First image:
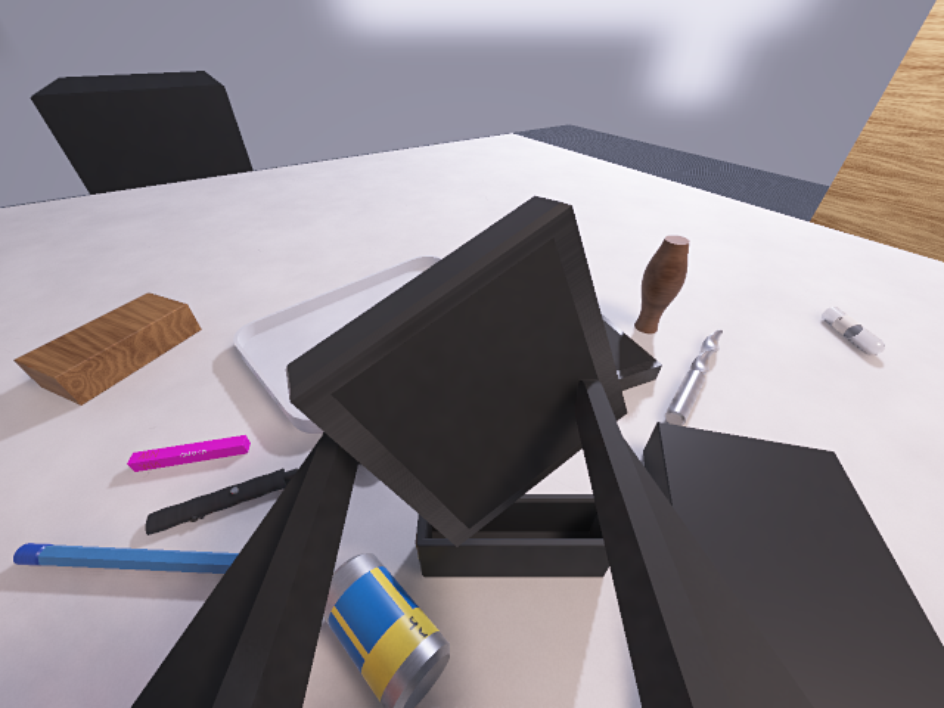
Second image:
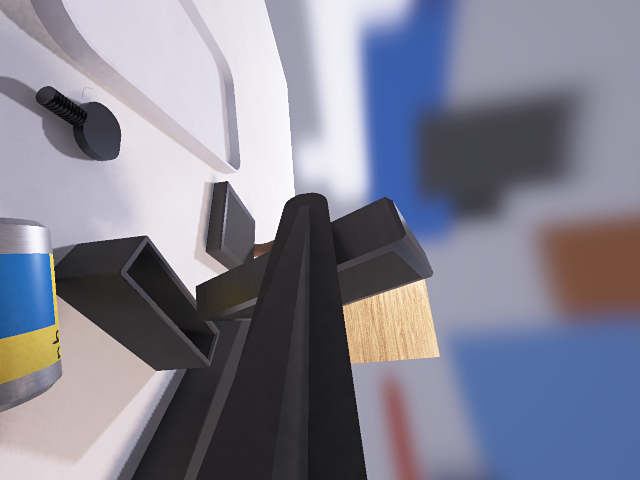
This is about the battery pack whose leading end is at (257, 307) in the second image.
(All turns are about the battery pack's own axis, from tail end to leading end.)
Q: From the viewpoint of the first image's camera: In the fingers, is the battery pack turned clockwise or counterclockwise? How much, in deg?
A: counterclockwise, 28°
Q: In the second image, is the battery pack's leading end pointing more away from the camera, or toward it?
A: away
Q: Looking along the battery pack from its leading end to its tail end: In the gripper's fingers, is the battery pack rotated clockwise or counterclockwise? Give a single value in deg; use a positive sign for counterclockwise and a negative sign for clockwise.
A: -28
